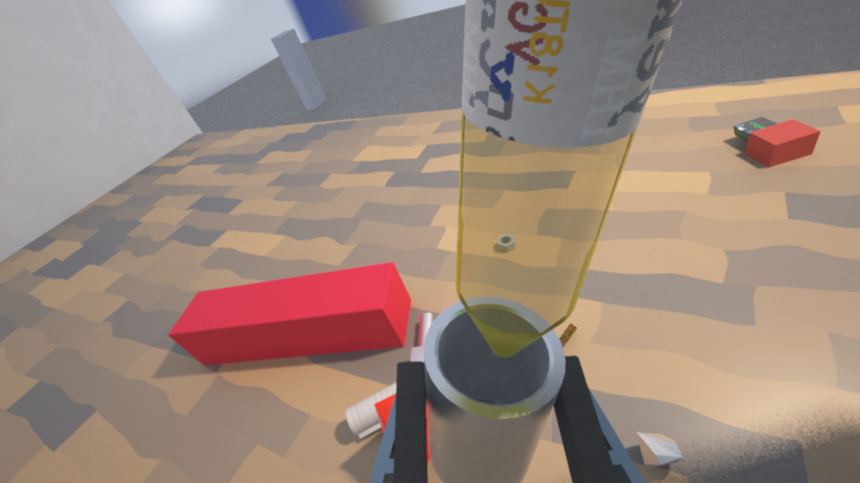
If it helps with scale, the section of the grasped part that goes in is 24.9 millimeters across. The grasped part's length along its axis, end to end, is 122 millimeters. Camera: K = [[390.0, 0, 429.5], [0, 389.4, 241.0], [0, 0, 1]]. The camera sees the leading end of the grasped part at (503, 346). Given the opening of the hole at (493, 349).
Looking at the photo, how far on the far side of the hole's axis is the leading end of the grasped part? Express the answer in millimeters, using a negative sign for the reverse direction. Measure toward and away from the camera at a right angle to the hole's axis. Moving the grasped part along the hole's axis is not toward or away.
-1.5
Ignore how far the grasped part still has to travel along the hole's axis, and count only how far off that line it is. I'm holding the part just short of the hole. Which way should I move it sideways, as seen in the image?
Left.
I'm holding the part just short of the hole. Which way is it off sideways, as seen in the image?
Right.
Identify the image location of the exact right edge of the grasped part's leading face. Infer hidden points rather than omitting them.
(516, 349)
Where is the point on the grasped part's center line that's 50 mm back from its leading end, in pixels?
(536, 169)
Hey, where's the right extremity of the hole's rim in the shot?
(550, 361)
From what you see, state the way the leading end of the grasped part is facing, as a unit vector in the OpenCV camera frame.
[0.02, 0.76, 0.65]
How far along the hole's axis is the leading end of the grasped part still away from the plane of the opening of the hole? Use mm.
4.3 mm
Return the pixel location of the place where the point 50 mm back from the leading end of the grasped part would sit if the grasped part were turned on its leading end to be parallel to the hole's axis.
(536, 169)
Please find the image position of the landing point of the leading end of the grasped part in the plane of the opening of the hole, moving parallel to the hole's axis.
(501, 356)
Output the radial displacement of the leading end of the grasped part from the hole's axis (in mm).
2.9 mm
